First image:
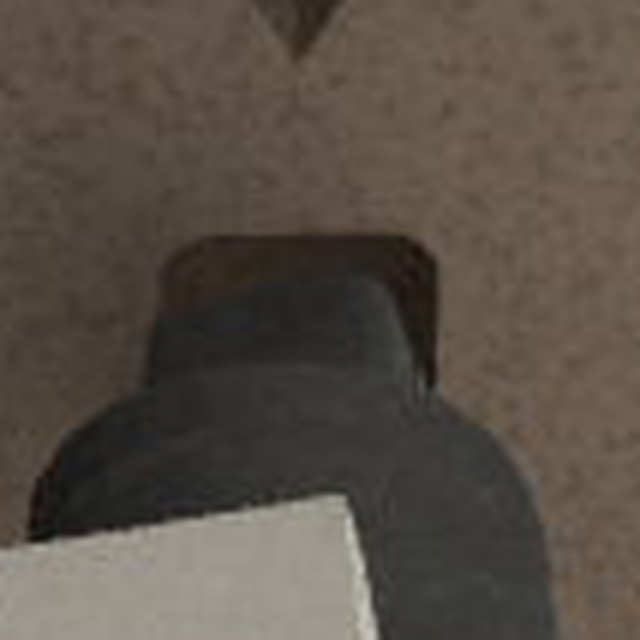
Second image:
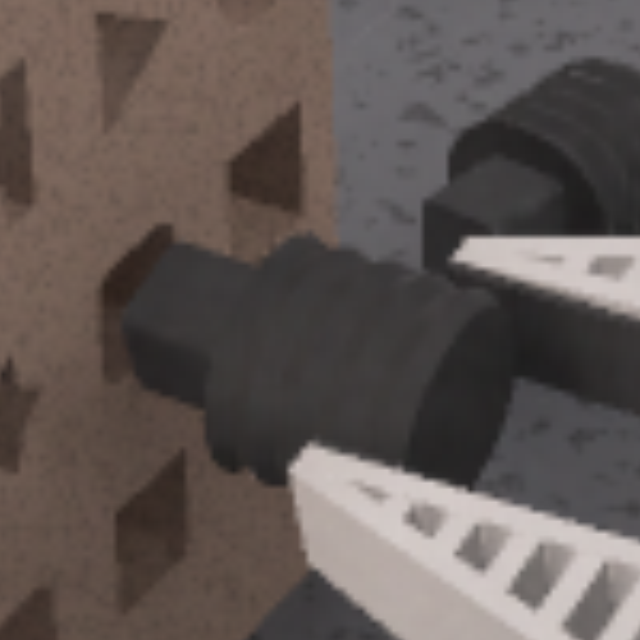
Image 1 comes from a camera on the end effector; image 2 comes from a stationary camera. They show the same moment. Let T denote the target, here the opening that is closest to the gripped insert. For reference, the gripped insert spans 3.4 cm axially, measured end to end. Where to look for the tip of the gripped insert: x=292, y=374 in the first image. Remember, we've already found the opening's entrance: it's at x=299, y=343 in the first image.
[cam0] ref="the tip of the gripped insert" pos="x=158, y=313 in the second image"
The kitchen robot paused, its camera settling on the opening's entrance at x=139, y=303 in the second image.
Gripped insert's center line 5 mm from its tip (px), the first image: x=292, y=445
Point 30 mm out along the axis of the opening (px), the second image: x=397, y=388
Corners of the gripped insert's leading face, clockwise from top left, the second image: x=177, y=234, x=197, y=309, x=139, y=392, x=118, y=317
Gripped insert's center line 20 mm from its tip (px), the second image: x=331, y=373
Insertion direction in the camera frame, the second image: [-0.83, -0.22, 0.51]
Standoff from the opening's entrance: 2.3 mm
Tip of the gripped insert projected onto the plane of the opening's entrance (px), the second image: x=139, y=307
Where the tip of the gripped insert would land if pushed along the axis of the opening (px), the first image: x=291, y=344
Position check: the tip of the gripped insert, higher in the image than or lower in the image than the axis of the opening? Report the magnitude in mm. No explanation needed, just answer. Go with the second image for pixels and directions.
0.3 mm lower
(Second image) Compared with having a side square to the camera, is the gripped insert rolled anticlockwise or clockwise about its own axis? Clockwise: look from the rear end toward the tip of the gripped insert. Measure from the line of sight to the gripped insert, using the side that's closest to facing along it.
Clockwise
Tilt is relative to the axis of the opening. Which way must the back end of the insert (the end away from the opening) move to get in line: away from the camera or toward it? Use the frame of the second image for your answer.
Toward it
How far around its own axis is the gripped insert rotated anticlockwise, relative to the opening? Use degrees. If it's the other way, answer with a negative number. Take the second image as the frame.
+17.0
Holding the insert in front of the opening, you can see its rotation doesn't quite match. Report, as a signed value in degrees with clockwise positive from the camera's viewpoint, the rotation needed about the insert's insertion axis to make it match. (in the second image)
+17.0 degrees
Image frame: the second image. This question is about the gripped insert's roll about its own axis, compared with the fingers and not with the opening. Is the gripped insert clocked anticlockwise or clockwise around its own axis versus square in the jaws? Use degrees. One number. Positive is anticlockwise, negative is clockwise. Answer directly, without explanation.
+5.2
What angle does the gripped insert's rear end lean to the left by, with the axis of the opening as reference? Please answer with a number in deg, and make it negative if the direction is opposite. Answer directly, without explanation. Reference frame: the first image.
+1.9
